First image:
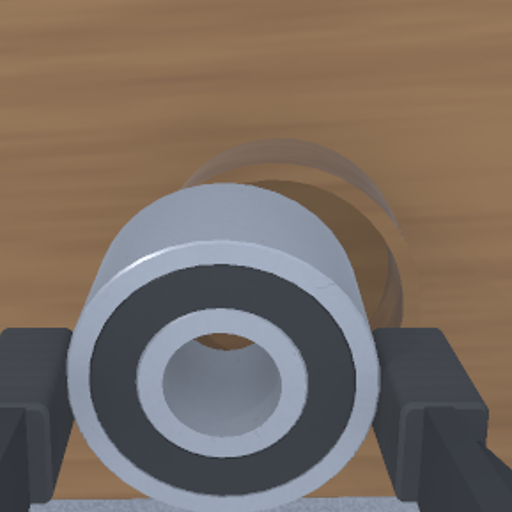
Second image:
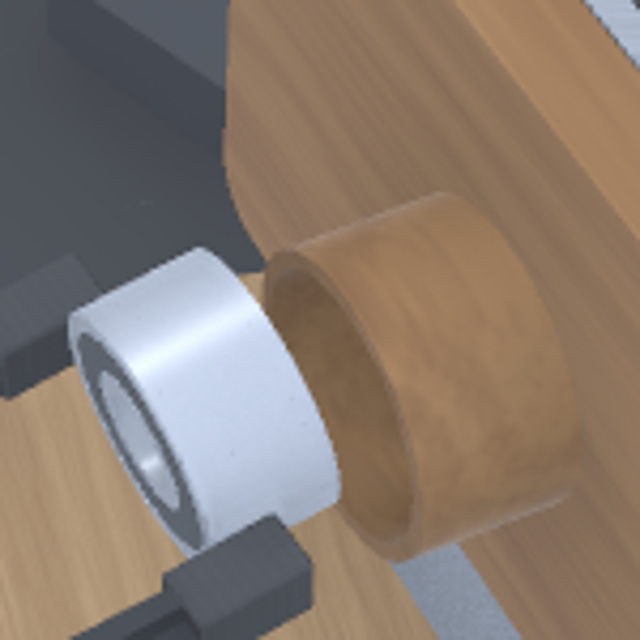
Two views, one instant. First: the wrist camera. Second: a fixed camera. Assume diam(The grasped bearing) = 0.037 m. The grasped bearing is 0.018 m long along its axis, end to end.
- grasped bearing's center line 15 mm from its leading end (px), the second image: (161, 429)
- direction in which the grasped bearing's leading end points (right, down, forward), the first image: [0.03, -0.26, 0.97]
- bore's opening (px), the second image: (340, 406)
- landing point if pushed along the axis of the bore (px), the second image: (316, 356)
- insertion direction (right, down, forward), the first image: [0.10, -0.13, 0.99]
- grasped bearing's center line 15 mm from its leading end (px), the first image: (222, 369)

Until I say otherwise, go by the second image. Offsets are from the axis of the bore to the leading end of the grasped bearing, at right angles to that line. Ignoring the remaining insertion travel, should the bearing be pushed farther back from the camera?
No.

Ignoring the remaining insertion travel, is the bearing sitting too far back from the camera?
Yes.
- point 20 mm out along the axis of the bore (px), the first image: (271, 364)
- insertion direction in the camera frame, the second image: [0.93, -0.33, 0.14]
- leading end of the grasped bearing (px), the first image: (226, 306)

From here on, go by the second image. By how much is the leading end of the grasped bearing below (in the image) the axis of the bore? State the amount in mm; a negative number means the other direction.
-7.0
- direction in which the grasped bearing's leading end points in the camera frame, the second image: [0.89, -0.45, 0.08]
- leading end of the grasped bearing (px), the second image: (263, 376)

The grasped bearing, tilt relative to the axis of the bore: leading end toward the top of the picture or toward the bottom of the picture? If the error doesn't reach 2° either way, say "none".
up

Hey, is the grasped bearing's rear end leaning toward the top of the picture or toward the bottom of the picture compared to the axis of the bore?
down
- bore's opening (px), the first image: (276, 302)
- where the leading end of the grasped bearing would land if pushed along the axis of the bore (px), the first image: (230, 287)
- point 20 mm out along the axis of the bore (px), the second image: (198, 459)

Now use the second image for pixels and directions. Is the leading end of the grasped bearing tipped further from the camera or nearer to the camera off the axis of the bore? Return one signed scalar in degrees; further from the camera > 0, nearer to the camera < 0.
-5

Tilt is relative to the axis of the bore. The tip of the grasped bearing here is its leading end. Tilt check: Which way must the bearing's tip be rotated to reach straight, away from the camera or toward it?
The tip must be rotated 5° away from the camera.
